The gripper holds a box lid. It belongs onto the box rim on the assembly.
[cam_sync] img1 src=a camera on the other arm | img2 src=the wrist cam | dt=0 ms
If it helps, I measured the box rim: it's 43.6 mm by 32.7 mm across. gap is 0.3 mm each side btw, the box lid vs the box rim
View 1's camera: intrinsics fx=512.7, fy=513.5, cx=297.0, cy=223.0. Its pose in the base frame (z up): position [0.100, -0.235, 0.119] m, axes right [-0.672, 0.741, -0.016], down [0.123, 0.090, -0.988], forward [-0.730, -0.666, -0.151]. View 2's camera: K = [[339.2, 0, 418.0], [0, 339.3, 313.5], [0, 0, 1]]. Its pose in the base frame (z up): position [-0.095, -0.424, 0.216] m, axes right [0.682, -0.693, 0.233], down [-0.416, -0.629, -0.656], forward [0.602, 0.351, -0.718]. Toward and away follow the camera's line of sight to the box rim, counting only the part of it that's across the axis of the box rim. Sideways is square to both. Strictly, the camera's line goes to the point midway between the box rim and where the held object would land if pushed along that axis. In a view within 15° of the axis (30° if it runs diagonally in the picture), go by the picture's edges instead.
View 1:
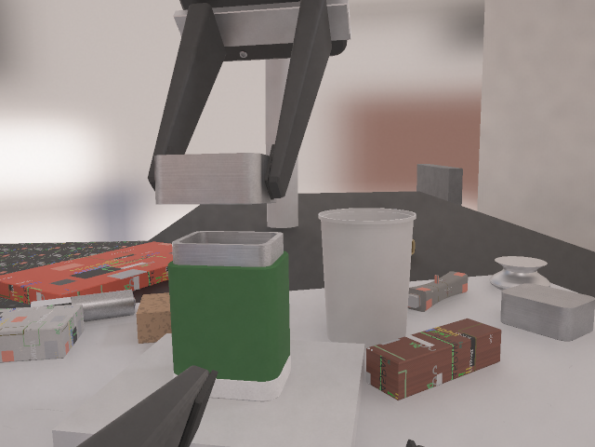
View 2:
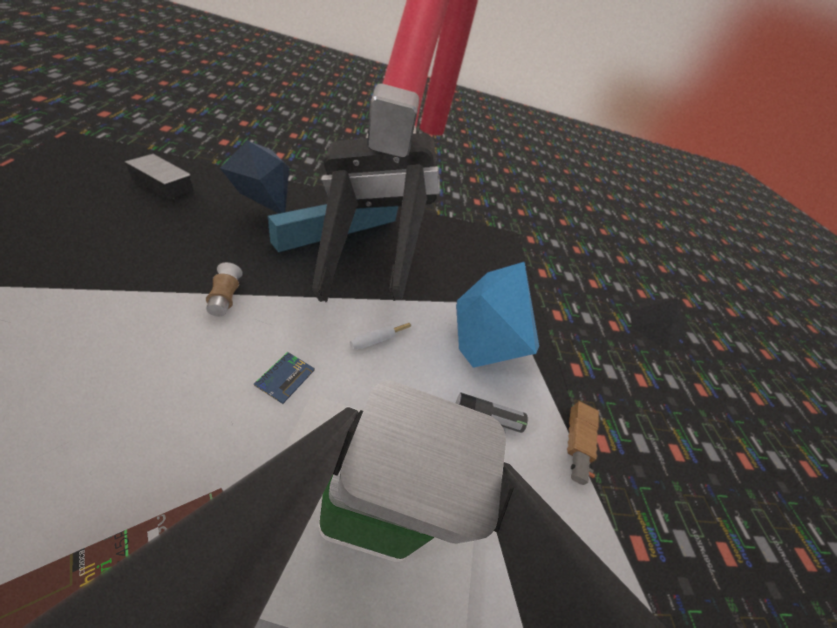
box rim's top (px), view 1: (229, 237)
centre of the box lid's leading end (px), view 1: (218, 203)
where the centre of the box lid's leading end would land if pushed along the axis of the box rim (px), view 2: (407, 480)
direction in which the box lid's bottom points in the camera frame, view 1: [0.01, 1.00, 0.06]
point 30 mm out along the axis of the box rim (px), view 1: (227, 169)
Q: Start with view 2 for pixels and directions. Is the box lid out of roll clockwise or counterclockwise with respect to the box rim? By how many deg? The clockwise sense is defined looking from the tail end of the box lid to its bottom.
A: 2 degrees clockwise
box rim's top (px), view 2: (395, 468)
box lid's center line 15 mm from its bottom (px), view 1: (217, 169)
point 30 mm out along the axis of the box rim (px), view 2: (411, 438)
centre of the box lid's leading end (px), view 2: (415, 467)
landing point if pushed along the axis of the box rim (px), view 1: (219, 236)
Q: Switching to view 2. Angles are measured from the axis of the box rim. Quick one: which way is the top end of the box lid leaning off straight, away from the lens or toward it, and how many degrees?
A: Toward the lens, 5°
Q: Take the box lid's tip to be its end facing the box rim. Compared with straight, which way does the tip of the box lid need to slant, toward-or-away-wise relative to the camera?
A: Toward the camera
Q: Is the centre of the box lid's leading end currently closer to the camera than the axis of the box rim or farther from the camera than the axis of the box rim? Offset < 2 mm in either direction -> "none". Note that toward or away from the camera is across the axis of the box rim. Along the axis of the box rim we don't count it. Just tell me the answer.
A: none
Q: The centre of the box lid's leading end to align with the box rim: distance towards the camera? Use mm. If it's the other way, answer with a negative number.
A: -0.8
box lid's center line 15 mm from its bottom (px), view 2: (425, 456)
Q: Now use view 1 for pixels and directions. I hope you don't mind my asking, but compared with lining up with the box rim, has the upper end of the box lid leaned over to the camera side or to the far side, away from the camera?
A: Far side
